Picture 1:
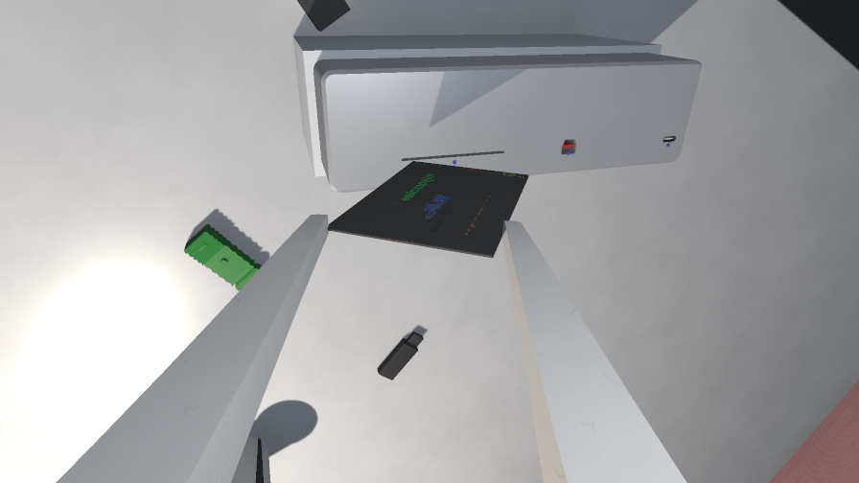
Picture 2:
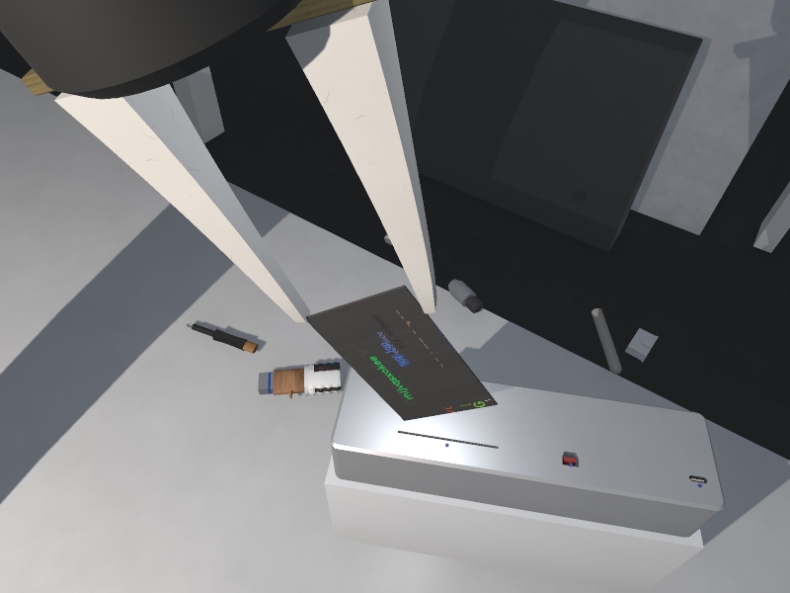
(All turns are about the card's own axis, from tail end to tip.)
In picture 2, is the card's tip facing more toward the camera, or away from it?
away
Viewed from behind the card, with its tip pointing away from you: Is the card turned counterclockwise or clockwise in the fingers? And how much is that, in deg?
clockwise, 1°
